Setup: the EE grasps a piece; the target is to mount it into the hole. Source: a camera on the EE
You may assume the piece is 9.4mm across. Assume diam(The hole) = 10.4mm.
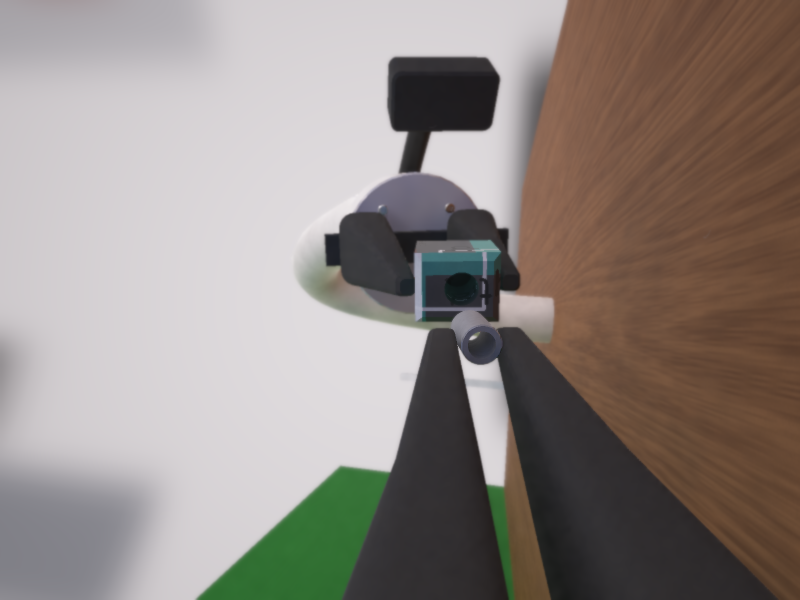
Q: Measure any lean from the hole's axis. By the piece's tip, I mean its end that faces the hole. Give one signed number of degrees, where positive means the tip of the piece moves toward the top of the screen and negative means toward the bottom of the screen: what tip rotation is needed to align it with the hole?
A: 4
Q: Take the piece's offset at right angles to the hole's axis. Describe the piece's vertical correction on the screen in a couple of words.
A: Move it up
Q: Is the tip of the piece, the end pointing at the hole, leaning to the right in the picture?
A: No
